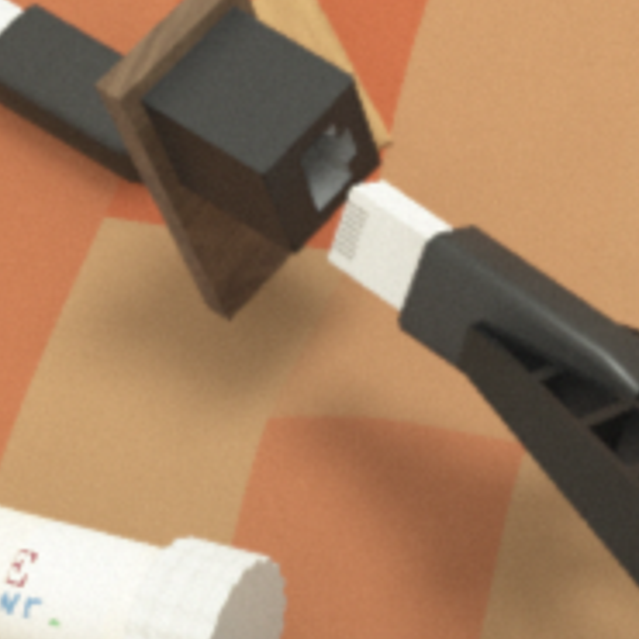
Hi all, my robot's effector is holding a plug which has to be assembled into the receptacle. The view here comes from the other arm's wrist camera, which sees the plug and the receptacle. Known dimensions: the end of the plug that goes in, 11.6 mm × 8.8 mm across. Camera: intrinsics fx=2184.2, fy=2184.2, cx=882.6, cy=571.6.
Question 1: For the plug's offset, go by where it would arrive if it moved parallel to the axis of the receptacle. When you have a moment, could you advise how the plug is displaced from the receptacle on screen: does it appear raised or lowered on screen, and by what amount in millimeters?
Lowered, 4 mm

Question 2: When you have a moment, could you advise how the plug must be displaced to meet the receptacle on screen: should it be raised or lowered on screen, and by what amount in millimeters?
Raised, 4 mm

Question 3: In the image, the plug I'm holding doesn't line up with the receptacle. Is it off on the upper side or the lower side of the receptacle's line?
lower

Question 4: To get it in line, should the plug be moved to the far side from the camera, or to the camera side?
To the far side from the camera, 2 mm.

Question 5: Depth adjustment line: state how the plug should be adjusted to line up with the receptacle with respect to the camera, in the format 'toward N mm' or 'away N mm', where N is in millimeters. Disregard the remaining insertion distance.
away 2 mm

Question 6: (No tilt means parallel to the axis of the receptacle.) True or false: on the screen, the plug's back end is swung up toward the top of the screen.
False

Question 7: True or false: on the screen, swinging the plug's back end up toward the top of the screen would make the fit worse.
False

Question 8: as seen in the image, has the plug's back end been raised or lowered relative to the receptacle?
it's been lowered.

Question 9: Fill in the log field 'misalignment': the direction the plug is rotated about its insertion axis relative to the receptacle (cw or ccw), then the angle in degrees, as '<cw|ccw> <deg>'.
cw 41

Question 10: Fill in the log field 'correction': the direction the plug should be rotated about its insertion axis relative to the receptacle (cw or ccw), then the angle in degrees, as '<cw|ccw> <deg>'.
ccw 41

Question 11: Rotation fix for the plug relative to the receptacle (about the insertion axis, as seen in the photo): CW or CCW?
CCW
